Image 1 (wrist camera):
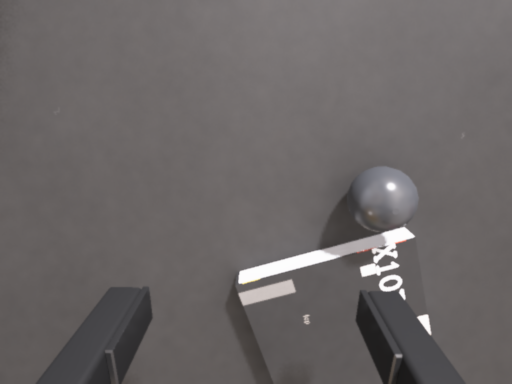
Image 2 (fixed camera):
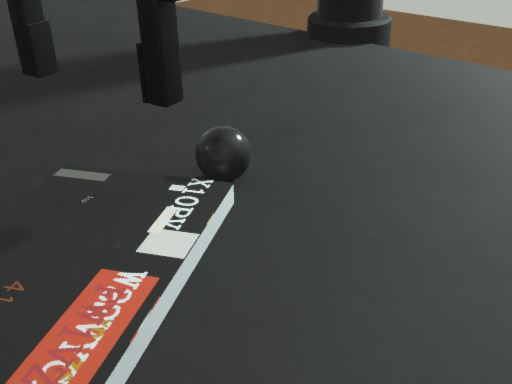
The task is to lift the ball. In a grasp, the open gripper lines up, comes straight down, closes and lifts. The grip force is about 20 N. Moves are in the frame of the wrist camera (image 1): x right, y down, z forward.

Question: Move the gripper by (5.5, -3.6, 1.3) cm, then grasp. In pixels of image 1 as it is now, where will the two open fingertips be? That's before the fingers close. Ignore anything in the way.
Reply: (289, 206) and (474, 209)

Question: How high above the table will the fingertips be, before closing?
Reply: 3.0 cm

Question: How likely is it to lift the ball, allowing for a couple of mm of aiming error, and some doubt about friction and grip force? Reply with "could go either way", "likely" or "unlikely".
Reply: unlikely
